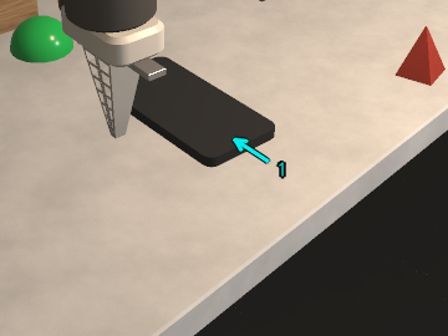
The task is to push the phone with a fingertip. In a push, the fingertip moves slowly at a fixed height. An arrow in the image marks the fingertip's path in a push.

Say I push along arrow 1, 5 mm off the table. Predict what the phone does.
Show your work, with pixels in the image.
The push goes from (267, 160) to (235, 139).
In the image, it goes mostly left.
The center of mass is at (184, 107).
The push's line passes through the center of mass.
Pushing left, through the center of mass, slides it with almost no turn.
Answer: It slides along with almost no turn.
